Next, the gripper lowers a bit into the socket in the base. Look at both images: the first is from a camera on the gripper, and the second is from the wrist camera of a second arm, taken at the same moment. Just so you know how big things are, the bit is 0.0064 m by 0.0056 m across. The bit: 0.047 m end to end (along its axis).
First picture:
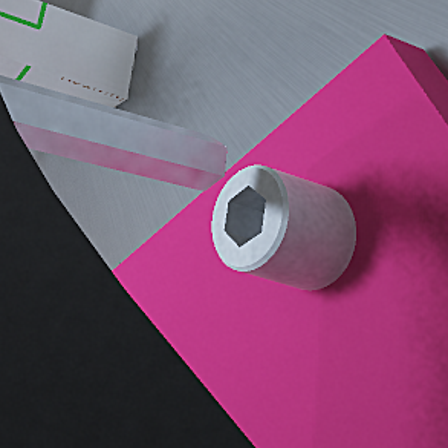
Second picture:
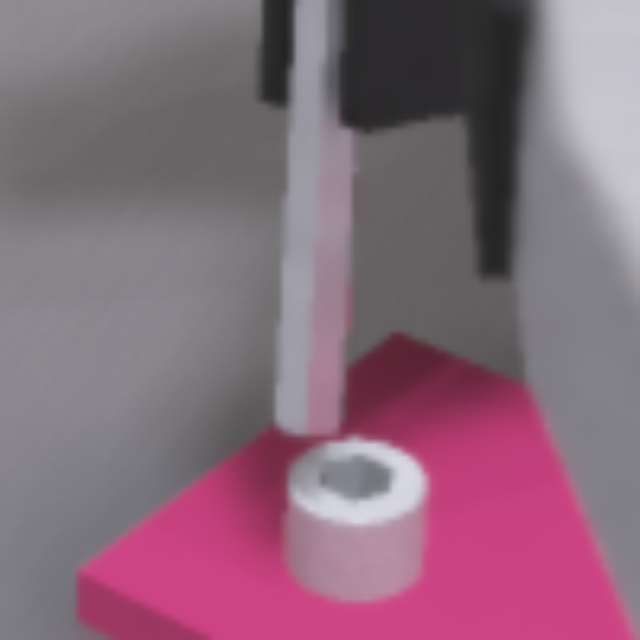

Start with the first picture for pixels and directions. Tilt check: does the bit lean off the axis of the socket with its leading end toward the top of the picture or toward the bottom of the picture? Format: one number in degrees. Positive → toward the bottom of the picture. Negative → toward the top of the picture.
-3.1
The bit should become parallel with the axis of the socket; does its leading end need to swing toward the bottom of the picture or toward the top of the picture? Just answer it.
down
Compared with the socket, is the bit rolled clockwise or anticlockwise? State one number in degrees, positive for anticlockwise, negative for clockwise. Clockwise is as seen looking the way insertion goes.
0.0
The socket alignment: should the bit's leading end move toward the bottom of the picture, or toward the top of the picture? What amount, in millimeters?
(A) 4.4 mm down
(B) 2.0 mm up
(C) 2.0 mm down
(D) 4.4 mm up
A
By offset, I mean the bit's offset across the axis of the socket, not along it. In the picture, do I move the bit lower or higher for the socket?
Move it lower in the picture.
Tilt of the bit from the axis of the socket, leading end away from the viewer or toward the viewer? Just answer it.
away
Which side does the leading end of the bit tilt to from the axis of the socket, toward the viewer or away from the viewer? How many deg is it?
away, 8.4°
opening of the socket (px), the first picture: [244, 215]
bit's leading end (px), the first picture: [209, 163]
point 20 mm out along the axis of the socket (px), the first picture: [84, 165]
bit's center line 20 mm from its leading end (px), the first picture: [50, 121]
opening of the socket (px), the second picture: [356, 477]
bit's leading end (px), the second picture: [308, 423]
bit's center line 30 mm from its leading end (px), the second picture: [325, 100]
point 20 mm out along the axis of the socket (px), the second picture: [363, 284]
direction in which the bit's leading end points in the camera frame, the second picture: [-0.04, 0.95, 0.30]
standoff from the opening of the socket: 6.1 mm
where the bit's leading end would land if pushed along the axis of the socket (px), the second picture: [307, 480]
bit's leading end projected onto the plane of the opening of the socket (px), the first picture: [256, 179]
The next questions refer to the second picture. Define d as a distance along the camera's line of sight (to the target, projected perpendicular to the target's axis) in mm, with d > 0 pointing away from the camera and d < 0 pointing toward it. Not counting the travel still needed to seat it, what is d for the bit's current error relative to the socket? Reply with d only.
-0.7
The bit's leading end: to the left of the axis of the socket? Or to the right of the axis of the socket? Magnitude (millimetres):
left, 4.4 mm
